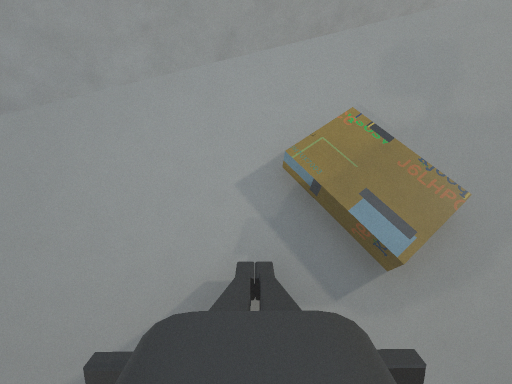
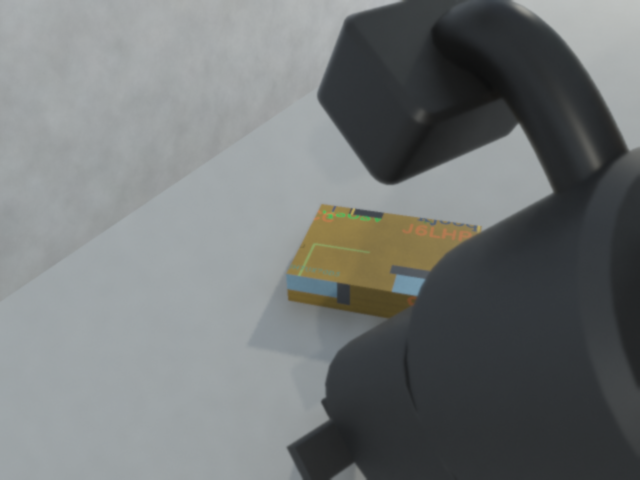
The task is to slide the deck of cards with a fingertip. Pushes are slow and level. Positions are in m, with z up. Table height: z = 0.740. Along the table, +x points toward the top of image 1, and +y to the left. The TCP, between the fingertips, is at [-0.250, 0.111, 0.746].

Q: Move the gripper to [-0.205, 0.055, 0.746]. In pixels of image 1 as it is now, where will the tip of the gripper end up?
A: [349, 193]

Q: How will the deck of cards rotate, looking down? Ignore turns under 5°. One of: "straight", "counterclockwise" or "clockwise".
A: straight
